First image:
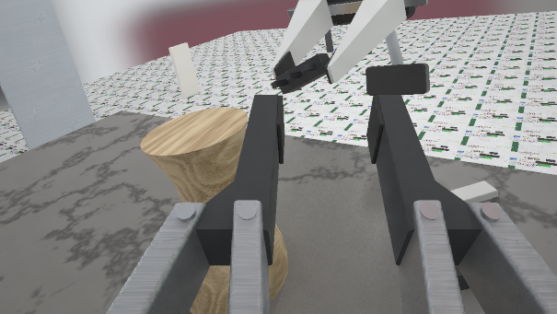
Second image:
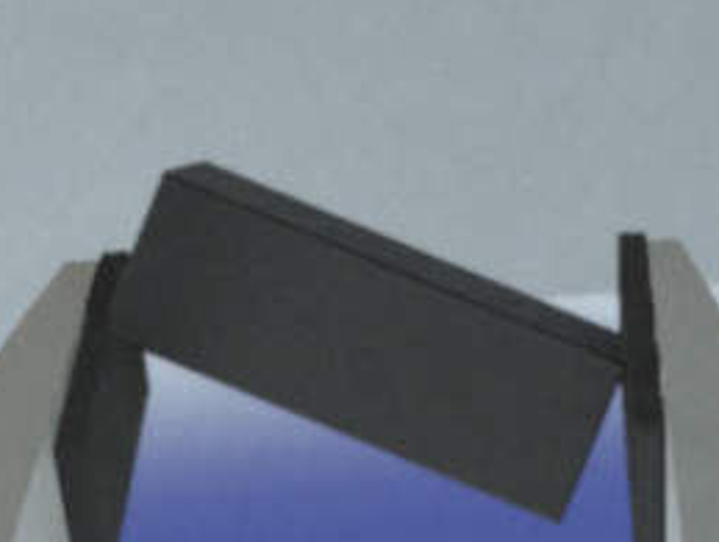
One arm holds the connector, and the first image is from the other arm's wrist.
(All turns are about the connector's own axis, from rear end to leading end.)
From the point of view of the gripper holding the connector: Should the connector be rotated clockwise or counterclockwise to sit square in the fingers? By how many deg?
24.4 deg counterclockwise
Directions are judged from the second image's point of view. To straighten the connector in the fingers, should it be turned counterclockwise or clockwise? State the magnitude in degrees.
24.4 deg counterclockwise
